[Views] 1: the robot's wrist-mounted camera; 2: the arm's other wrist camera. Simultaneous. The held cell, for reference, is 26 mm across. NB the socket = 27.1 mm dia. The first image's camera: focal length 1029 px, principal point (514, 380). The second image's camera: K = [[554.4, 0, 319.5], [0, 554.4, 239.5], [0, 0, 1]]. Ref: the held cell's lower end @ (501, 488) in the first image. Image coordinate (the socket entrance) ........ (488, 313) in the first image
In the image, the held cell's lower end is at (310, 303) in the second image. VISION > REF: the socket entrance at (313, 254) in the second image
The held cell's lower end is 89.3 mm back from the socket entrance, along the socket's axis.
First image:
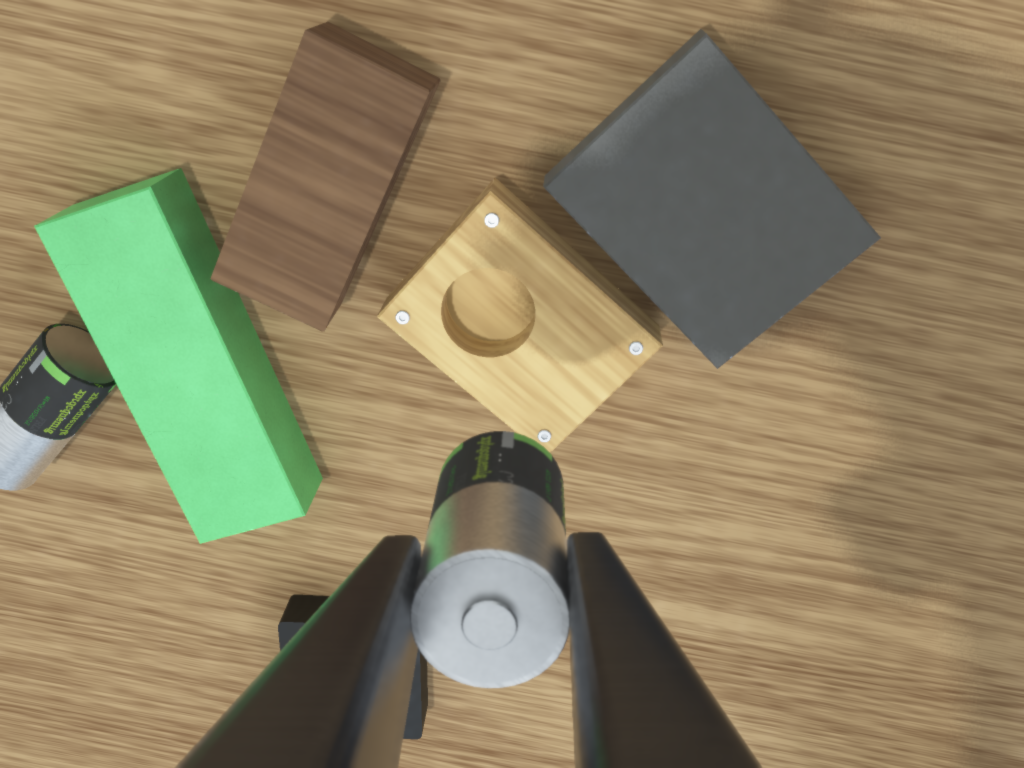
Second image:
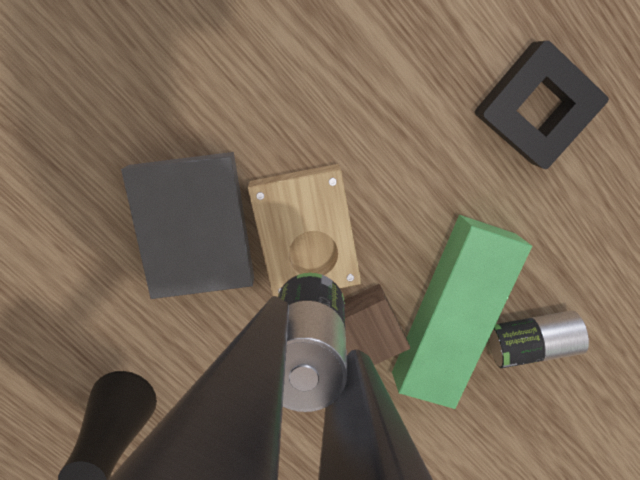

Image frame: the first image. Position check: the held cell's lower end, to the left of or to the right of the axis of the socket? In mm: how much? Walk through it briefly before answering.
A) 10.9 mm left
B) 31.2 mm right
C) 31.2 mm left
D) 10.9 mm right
Tip at (501, 488), socket at (488, 313)
Gap along the axis ≈ 89.3 mm
Pushed straight in, it lands at (523, 333)
Its miss has a component of 38.1 px to the right
Scale that way ≈ 3.5 px/mm
Offset = 38.1 / 3.5 = 10.9 mm
Final answer: D
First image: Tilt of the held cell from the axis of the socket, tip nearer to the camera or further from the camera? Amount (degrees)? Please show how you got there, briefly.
Tip at (501, 488)
50 mm back along its center line: (489, 622)
If it were straight, that would be at (479, 640)
The difference has a component of 19.8 px nearer to the camera
At about 5.03 px/mm, that's 19.8 / 5.03 = 3.9 mm
Its tail end leans asin(3.9 / 50) = 4° that way, so its tip points further from the camera
Final answer: 4° further
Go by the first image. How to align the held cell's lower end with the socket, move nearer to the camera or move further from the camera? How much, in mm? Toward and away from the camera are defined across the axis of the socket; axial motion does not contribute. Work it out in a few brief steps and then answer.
The first image: tip at (501, 488), socket at (488, 313)
The second image: tip at (310, 303), socket at (313, 254)
Let g be the gap along the axis, d the offset away from the first image's camera, and s the offset to the right in the first image
s ≈ 10.9 mm
In the first image it looks 34.5 mm out along the axis: 0.35 g + 0.93 d - 0.05 s = 34.5
In the second image it looks 18.6 mm out along the axis: 0.33 g - 0.56 d - 0.76 s = 18.6
Solving: g = 88.7 mm, d = 4.3 mm
Final answer: 4.3 mm nearer
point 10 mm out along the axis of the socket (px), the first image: (485, 326)
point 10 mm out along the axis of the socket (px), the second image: (314, 260)
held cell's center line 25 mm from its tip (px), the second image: (307, 335)
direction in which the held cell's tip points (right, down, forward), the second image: [0.02, -0.33, 0.94]
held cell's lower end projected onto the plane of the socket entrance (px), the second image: (305, 235)
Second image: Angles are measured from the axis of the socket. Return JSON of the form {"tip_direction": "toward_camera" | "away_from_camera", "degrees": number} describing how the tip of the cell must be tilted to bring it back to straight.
{"tip_direction": "away_from_camera", "degrees": 2}
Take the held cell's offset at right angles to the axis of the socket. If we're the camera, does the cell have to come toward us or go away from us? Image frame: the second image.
away from us
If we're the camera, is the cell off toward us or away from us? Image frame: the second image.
toward us
